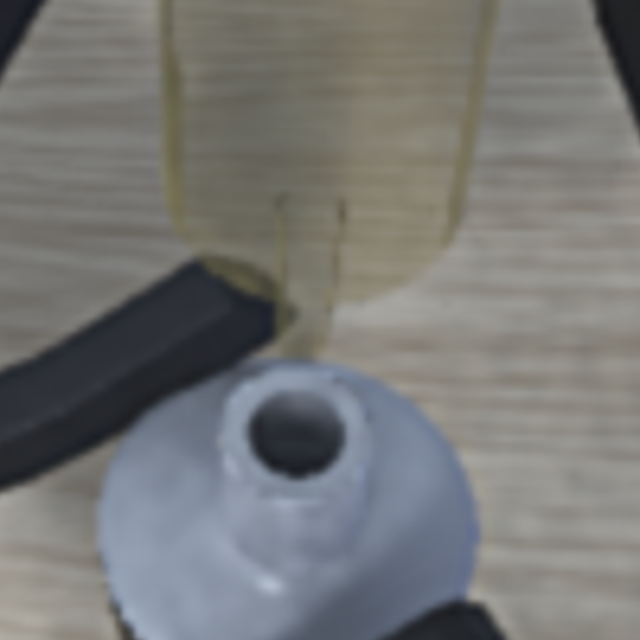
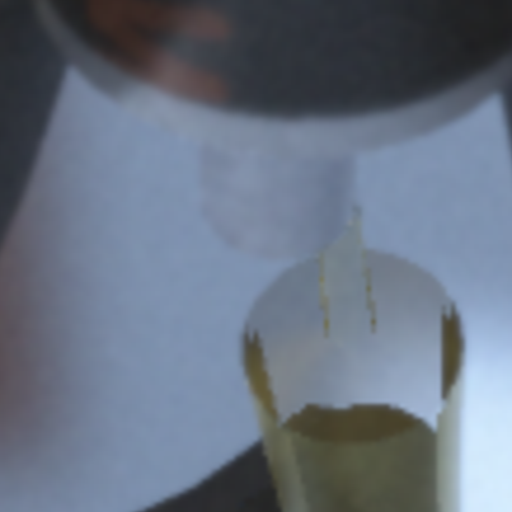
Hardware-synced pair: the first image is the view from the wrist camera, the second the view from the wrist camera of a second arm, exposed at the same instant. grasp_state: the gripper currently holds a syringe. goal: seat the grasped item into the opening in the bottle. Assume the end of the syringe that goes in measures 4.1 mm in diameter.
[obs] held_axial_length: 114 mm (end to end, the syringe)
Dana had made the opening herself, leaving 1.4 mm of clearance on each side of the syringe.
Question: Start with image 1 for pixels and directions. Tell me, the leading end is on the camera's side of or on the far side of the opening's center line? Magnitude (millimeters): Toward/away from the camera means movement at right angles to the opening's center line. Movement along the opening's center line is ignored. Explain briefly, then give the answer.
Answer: Image 1: leading end at (302, 342), opening at (296, 434)
Image 2: leading end at (336, 213), opening at (277, 199)
Let g be the gap along the axis, d the offset away from image 1's camera, and s the offset to the right in image 1
s ≈ -0.1 mm
In image 1 it looks 6.5 mm out along the axis: 0.32 g + 0.95 d = 6.5
In image 2 it looks 0.8 mm out along the axis: 0.59 g - 0.45 d - 0.67 s = 0.8
Solving: g = 5.1 mm, d = 5.1 mm
Answer: 5.1 mm to the far side
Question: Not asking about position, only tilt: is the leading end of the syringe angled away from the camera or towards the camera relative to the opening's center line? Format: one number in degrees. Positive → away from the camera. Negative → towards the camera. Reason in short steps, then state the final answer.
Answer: Leading end at (302, 342)
30 mm back along its center line: (321, 93)
If it were straight, that would be at (318, 157)
The difference has a component of 65.8 px away from the camera
At about 15.27 px/mm, that's 65.8 / 15.27 = 4.3 mm
Its tail end leans asin(4.3 / 30) = 8° that way, so its leading end points towards the camera
Answer: -8
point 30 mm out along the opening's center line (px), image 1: (310, 273)
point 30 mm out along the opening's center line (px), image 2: (265, 406)
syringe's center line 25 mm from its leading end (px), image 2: (354, 363)
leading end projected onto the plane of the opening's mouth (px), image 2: (341, 171)
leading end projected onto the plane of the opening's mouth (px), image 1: (300, 368)
